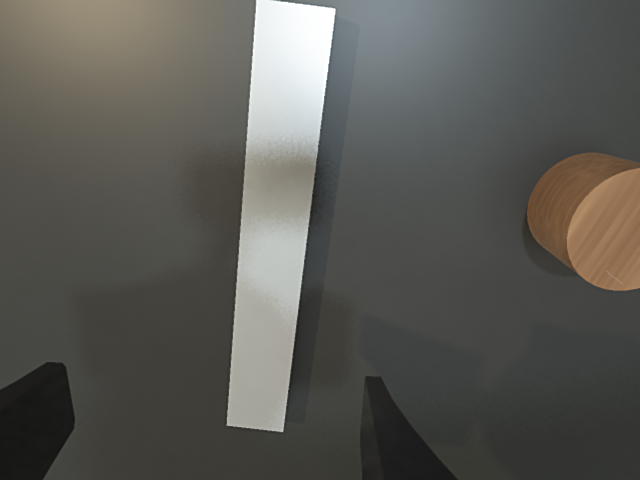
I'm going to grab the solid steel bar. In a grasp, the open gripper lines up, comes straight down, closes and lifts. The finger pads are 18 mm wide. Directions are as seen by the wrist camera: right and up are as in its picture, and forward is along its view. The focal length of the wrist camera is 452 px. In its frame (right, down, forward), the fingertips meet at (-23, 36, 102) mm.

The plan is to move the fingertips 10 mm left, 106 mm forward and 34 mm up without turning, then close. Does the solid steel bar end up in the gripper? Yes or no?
Yes

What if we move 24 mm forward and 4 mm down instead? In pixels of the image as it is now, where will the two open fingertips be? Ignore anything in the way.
(118, 379) and (354, 389)
